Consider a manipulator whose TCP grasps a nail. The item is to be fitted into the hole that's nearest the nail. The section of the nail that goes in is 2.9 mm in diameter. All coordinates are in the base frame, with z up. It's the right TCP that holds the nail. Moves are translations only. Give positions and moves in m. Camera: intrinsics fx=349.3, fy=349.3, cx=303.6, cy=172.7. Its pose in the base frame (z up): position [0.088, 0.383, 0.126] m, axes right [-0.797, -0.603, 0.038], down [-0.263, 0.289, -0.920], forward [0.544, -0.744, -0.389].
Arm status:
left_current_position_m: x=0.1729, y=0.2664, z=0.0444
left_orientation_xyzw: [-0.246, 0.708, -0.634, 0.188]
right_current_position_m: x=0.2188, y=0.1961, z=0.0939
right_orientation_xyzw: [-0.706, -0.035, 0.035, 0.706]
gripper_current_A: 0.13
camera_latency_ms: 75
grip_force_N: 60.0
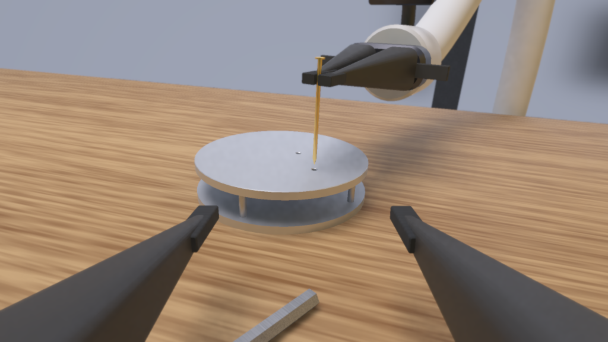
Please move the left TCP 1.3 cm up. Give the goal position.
x=0.1729, y=0.2664, z=0.0574
